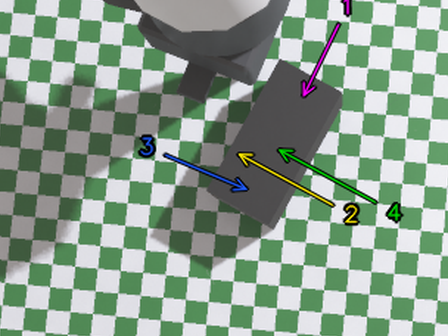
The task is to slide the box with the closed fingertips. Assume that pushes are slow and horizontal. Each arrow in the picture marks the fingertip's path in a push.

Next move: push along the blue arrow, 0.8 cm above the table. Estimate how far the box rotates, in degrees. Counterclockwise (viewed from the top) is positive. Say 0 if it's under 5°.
21
